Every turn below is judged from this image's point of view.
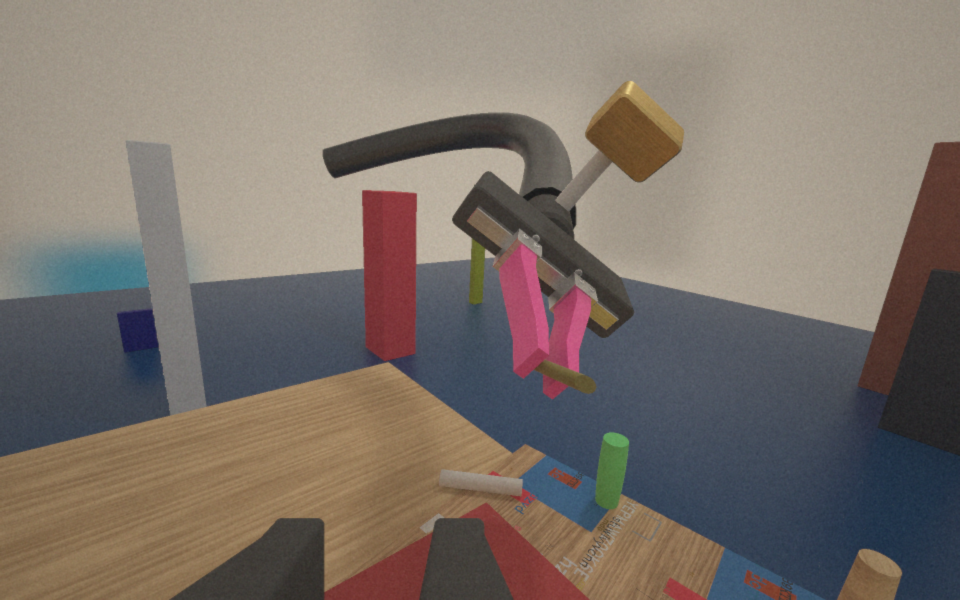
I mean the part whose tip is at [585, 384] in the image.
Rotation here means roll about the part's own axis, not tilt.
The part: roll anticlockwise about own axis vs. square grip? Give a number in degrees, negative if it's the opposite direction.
8
